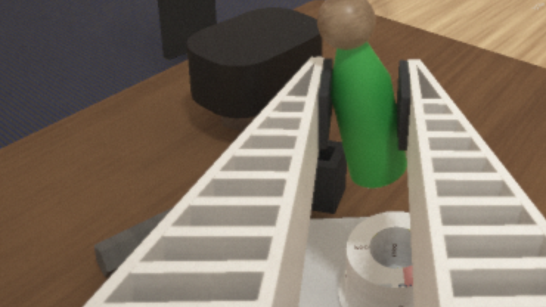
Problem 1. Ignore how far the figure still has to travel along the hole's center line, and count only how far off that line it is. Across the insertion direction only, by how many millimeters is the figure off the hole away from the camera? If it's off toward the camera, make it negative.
-3.0 mm

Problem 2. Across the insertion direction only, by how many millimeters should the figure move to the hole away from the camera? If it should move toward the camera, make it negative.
+3.0 mm

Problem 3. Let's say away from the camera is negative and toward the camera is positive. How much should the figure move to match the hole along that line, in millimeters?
-3.0 mm

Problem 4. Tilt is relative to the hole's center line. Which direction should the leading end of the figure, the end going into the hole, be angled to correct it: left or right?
left

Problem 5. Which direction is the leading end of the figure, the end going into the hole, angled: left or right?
right

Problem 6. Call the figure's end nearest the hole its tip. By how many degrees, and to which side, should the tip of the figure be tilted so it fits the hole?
12.3° to the left

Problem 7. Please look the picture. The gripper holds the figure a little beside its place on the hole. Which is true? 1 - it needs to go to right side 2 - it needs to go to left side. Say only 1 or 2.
1

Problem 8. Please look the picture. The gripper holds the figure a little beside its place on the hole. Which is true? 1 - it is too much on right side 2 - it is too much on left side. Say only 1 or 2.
2
